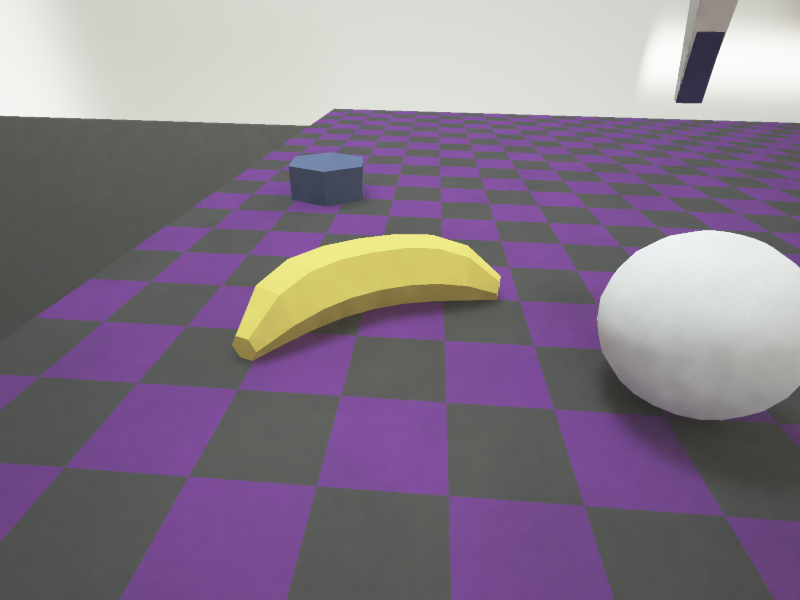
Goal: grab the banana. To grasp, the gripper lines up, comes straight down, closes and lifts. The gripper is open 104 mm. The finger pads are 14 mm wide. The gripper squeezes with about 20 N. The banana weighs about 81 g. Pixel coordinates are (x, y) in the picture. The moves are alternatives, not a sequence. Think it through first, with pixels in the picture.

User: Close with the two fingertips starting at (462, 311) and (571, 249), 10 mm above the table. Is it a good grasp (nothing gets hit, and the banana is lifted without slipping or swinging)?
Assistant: Way in: clear.
The fingers overlap it by 4 mm from their tips.
They only catch its edge, so the first finger pushes it aside.
Answer: No

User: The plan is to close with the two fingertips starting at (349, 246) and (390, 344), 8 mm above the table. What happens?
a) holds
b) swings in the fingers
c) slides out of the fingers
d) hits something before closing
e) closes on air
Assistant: Way in: clear.
The fingers overlap it by 23 mm from their tips.
Width at the pads: 38 mm
Once gripped, the pads press on it about 10° from head-on.
Weight: about 81 g
Center of mass: (370, 280), 5 mm horizontally from the middle of where it's gripped
The pads can hold that.
Answer: a

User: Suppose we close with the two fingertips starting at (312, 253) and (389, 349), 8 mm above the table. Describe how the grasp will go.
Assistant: Way in: clear.
The fingers overlap it by 23 mm from their tips.
Width at the pads: 36 mm
Once gripped, the pads press on it about 5° from head-on.
Weight: about 81 g
Center of mass: (370, 280), 15 mm horizontally from the middle of where it's gripped
The pads can hold that.
Answer: It's held firmly, and lifts cleanly.

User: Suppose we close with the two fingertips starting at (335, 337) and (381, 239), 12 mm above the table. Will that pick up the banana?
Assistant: Way in: clear.
The fingers overlap it by 19 mm from their tips.
Width at the pads: 50 mm
Once gripped, the pads press on it about 5° from head-on.
Weight: about 81 g
Center of mass: (370, 280), 5 mm horizontally from the middle of where it's gripped
The pads can hold that.
Answer: Yes.

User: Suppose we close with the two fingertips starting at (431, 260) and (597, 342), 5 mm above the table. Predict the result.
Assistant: Way in: a finger hits the ball at (627, 259).
Answer: A finger hits the ball on the way in.

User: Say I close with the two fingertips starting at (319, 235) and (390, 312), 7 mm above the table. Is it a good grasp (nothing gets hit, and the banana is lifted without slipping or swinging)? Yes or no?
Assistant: Way in: clear.
The fingers overlap it by 24 mm from their tips.
Width at the pads: 36 mm
Once gripped, the pads press on it head-on.
Weight: about 81 g
Center of mass: (370, 280), 6 mm horizontally from the middle of where it's gripped
The pads can hold that.
Answer: Yes
